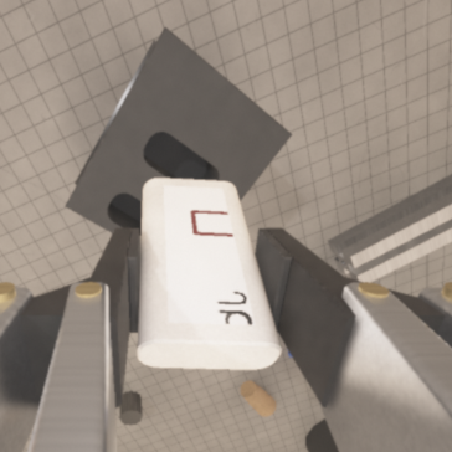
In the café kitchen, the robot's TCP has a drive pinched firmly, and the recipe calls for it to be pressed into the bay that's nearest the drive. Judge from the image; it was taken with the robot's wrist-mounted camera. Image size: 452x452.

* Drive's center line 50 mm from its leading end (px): x=202, y=307
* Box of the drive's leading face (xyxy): [144, 178, 234, 209]
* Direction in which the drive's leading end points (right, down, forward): [0.00, -0.75, 0.66]

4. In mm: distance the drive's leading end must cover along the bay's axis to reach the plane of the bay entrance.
Can't tell exactly when looking along the axis: about 17 to 33 mm. A side view would settle it.
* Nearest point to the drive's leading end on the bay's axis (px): x=192, y=177
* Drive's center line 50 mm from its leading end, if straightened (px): x=226, y=251

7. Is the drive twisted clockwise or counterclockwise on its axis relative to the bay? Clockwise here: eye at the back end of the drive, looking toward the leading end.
Counterclockwise

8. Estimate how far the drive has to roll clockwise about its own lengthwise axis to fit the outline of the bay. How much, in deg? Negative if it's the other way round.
+31

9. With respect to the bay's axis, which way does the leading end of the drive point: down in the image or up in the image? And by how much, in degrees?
Up, 21°

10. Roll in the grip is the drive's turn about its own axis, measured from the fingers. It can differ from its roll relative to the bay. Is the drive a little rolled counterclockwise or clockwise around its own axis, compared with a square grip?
Clockwise

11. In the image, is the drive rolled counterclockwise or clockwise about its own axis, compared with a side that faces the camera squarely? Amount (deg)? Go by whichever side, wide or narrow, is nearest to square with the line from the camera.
Clockwise, 14°

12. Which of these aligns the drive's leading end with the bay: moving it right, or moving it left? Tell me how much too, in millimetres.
Right, 0.8 mm

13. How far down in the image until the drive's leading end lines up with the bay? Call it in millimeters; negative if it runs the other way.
-6.2

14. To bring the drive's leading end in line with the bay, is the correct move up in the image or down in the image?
Up

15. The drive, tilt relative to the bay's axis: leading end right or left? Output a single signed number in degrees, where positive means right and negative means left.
+4
